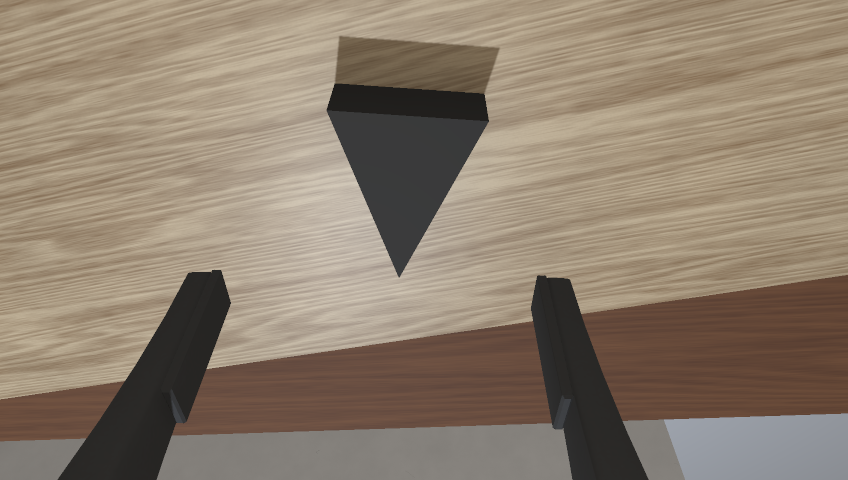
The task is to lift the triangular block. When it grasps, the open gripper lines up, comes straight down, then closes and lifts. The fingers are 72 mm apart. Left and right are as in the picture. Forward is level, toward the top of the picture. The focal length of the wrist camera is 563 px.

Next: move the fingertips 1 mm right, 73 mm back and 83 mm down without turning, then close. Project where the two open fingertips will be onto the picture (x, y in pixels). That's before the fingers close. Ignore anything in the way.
(321, 270) and (488, 273)

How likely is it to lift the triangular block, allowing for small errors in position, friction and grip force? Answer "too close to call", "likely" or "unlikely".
too close to call
